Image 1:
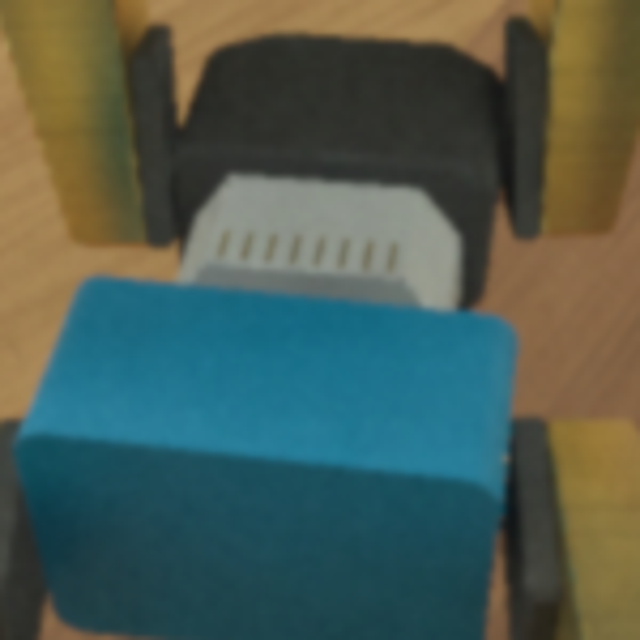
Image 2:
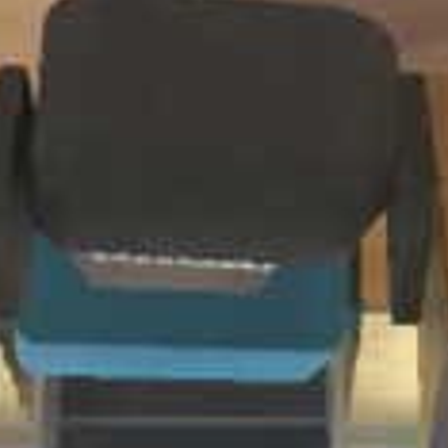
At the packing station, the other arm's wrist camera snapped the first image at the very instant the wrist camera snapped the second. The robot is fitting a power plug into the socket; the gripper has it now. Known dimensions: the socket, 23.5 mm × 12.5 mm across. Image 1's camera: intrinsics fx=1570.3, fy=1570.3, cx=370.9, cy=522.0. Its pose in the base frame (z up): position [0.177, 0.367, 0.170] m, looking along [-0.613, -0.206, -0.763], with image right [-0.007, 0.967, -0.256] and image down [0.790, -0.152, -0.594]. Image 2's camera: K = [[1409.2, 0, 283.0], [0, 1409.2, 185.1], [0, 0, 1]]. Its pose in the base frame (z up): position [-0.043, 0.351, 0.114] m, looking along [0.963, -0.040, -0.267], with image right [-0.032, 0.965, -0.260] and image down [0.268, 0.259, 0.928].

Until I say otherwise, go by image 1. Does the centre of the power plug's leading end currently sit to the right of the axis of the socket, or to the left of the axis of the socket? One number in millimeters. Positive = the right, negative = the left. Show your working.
Leading end at [306, 324], socket at [286, 407]
Gap along the axis ≈ 9.3 mm
Pushed straight in, it lands at [286, 405]
Its miss has a component of 0.8 px to the left
Scale that way ≈ 12.8 px/mm
Offset = 0.8 / 12.8 = 0.1 mm
So: -0.1
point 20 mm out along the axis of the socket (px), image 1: [327, 243]
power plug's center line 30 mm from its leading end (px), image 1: [359, 109]
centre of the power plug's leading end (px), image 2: [186, 204]
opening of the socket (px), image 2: [177, 229]
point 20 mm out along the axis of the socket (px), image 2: [198, 166]
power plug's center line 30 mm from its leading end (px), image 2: [227, 87]
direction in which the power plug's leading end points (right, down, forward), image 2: [-0.17, 0.30, 0.94]
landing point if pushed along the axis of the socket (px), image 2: [177, 231]
